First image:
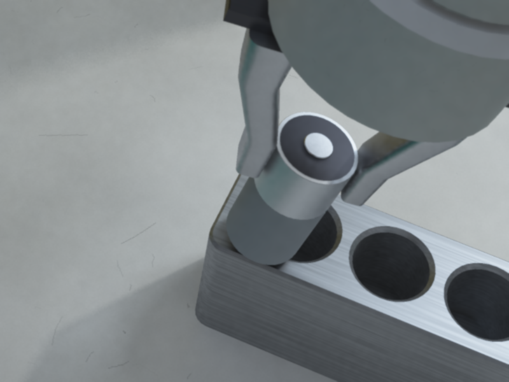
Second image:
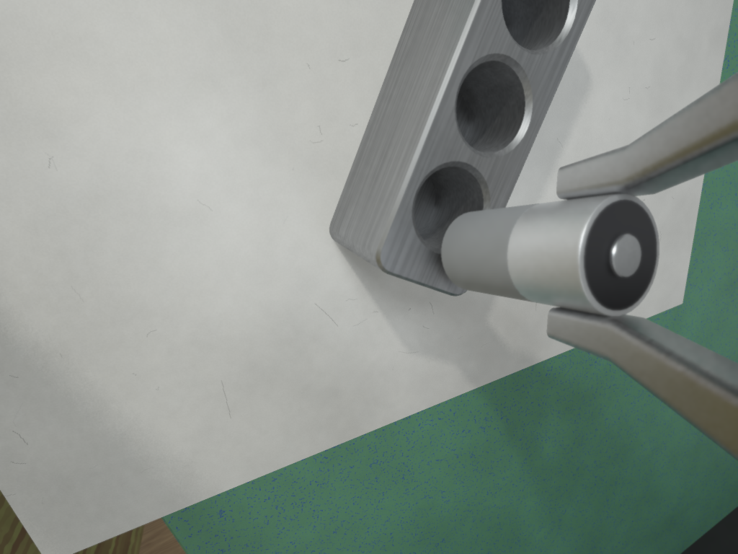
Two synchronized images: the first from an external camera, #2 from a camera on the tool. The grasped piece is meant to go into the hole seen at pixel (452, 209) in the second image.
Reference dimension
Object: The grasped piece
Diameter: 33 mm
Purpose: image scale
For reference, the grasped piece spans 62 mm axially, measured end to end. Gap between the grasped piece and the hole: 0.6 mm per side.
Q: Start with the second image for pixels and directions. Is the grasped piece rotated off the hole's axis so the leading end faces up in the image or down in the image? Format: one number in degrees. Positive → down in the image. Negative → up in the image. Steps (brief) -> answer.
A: Leading end at (473, 251)
50 mm back along its center line: (584, 254)
If it were straight, that would be at (578, 286)
The difference has a component of 32.1 px up in the image
At about 3.43 px/mm, that's 32.1 / 3.43 = 9.4 mm
Its back end leans asin(9.4 / 50) = 11° that way, so its leading end points down in the image
Answer: 11
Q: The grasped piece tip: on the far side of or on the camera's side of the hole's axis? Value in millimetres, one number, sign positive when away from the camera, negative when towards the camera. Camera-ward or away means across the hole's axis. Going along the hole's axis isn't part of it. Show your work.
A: The second image: leading end at (473, 251), hole at (452, 209)
The first image: leading end at (263, 230), hole at (299, 225)
Let g be the gap along the axis, d the offset away from the second image's camera, and s the offset downward in the second image
s ≈ 14.4 mm
In the second image it looks 12.3 mm out along the axis: 0.57 g + 0.82 d - 0.06 s = 12.3
In the first image it looks -6.8 mm out along the axis: 0.58 g - 0.81 d - 0.04 s = -6.8
Solving: g = 5.9 mm, d = 11.9 mm
Answer: 11.9
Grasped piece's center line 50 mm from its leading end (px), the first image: (306, 163)
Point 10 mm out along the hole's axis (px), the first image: (303, 212)
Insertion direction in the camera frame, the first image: [-0.14, 0.58, 0.80]
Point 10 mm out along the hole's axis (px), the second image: (467, 212)
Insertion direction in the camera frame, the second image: [-0.37, -0.27, 0.89]
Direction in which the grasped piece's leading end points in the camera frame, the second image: [-0.39, -0.08, 0.92]
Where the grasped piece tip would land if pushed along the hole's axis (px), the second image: (465, 248)
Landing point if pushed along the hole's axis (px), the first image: (261, 238)
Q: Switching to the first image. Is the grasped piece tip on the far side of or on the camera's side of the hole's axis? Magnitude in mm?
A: Camera's side, 12.2 mm
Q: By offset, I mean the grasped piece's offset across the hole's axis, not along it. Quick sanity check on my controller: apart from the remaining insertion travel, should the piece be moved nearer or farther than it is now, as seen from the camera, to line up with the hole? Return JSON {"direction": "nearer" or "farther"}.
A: {"direction": "farther"}
